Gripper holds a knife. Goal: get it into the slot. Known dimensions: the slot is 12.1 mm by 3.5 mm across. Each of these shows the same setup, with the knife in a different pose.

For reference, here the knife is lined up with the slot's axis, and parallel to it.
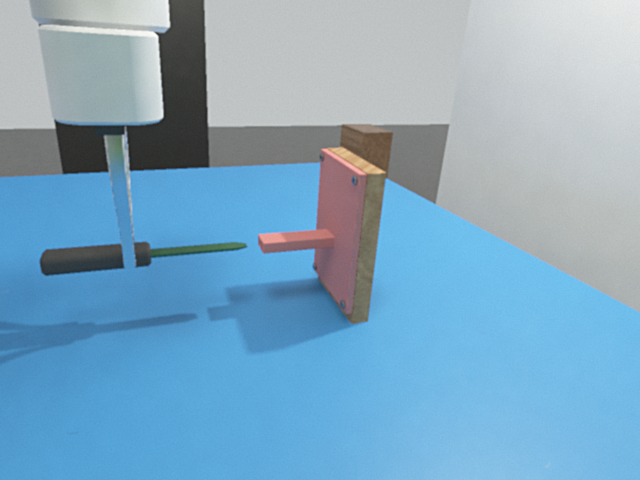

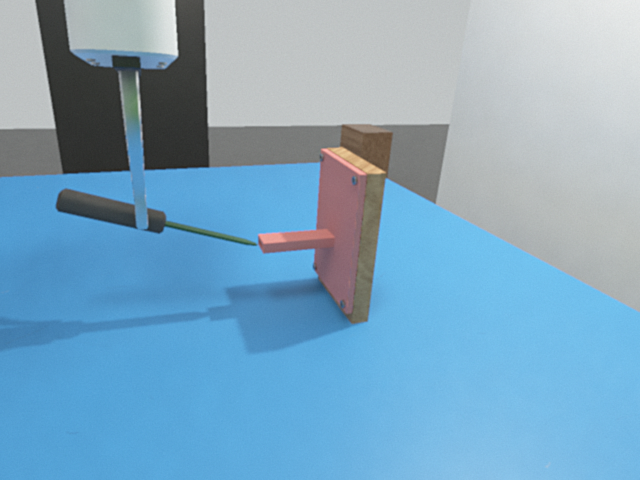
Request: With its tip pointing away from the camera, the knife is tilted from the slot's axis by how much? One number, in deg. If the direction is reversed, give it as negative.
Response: 4
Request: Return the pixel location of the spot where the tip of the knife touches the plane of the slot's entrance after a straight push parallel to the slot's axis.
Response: (260, 243)

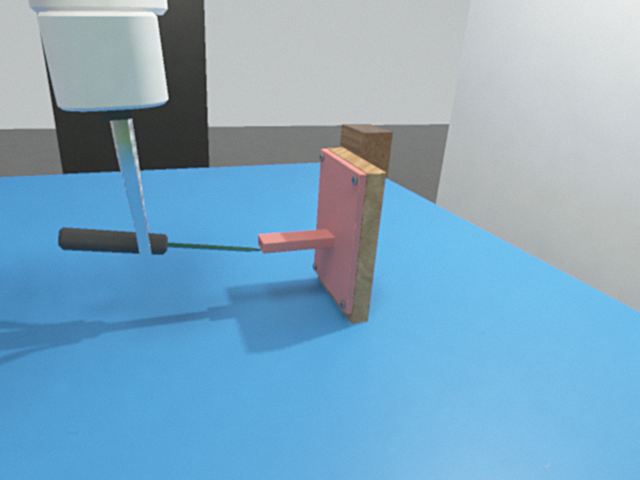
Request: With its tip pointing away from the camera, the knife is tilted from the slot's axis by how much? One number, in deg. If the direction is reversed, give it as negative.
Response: 3
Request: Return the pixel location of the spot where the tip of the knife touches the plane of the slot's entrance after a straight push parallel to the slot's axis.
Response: (260, 250)

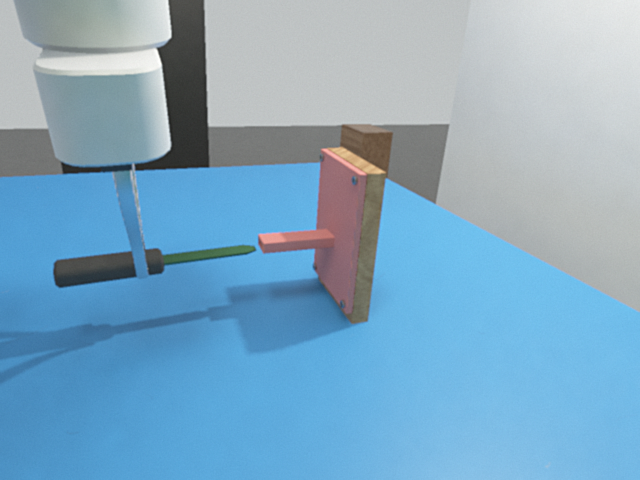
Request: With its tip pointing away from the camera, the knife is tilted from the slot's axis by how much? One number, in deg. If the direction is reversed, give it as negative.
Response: 4
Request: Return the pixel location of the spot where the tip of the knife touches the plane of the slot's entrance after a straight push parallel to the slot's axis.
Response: (260, 247)

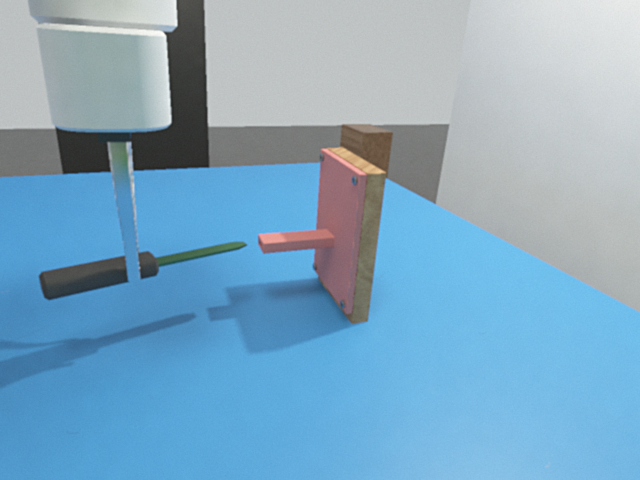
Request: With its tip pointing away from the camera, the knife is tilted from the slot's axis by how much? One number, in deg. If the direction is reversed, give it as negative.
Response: 15
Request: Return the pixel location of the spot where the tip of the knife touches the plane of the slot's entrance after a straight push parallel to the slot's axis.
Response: (260, 242)

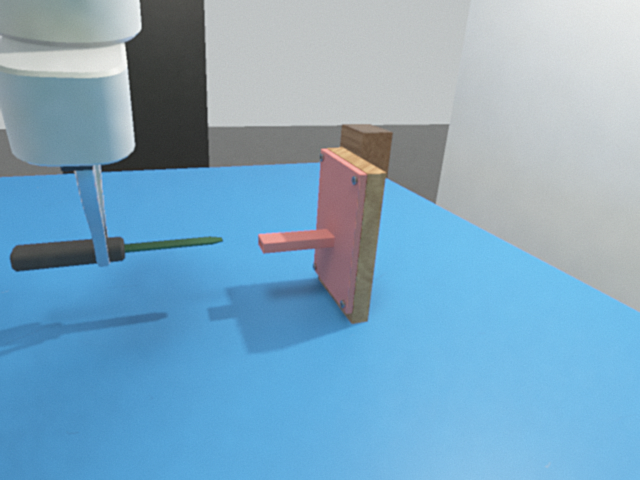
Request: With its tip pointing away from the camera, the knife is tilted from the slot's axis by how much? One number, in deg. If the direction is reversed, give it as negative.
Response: 1
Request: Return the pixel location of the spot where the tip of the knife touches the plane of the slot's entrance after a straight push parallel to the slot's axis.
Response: (258, 236)

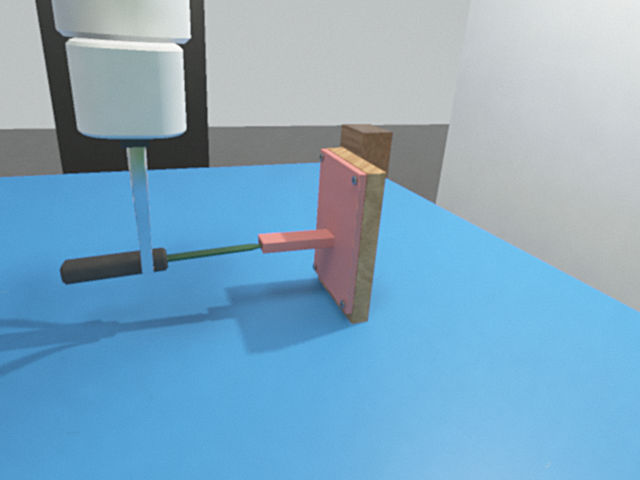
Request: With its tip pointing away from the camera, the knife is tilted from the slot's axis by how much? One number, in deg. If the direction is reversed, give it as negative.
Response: -2
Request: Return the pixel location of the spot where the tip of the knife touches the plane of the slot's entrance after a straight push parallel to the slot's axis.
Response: (261, 245)

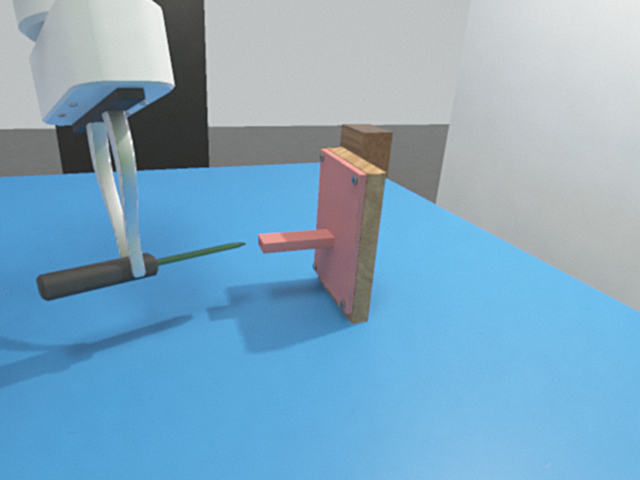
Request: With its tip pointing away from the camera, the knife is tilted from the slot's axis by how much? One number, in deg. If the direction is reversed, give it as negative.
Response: 17
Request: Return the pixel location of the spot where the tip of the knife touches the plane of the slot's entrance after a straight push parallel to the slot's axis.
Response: (260, 241)
